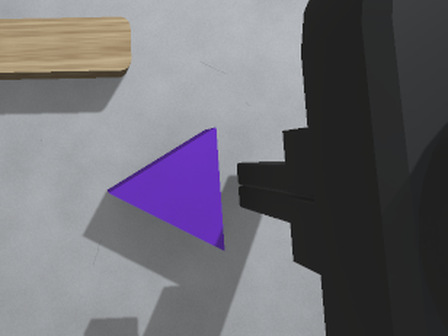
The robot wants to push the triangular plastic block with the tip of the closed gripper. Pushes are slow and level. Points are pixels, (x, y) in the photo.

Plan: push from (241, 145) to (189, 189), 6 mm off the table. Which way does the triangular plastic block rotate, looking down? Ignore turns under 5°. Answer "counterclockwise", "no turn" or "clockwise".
no turn
